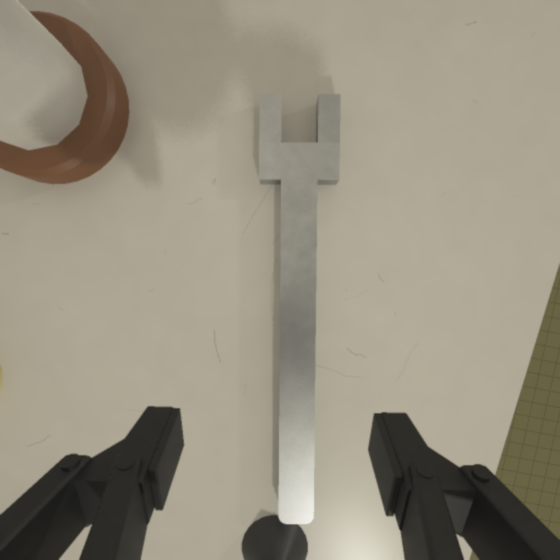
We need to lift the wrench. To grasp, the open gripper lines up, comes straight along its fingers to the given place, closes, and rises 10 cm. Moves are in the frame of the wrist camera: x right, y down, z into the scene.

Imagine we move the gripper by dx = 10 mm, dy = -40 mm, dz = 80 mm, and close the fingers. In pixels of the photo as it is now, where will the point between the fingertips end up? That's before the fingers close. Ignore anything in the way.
[295, 300]

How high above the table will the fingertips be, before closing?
11 mm

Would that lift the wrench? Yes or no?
Yes

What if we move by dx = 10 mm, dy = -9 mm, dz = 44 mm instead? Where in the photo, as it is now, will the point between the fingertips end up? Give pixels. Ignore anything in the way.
[297, 369]

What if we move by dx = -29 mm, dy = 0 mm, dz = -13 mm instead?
[180, 446]
